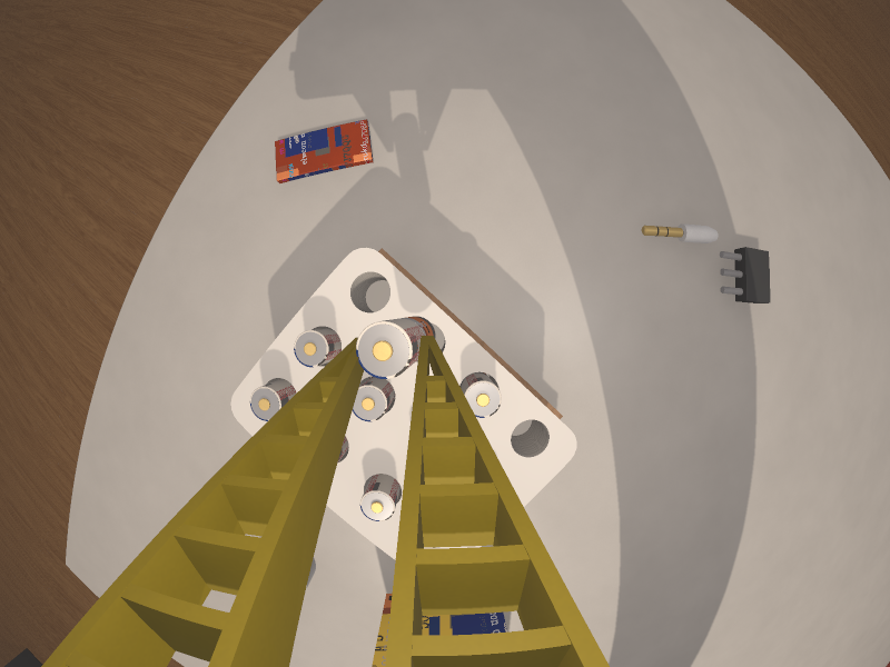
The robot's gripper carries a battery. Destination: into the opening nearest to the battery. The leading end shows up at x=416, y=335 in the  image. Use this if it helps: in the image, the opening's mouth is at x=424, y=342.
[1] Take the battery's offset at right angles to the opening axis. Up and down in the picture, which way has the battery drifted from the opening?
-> Up
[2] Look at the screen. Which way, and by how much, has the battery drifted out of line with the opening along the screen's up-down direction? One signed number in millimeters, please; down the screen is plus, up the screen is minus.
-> -3.3 mm
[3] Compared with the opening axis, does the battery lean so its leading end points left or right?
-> right
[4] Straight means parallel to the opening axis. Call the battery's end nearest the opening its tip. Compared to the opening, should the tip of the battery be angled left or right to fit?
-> Left.
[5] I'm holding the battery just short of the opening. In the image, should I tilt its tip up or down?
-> Down
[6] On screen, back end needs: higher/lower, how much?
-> Higher, 2.2°
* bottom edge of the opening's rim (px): x=424, y=363
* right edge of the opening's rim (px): x=445, y=342
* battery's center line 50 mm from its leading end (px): x=383, y=350
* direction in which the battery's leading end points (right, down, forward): [0.09, -0.07, 0.99]
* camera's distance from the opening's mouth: 16.4 cm
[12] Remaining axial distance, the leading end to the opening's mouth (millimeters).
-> Hard to tell when looking along the axis: about 3 to 20 mm. A side view would settle it.
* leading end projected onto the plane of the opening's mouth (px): x=419, y=334
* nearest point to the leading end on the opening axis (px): x=422, y=344
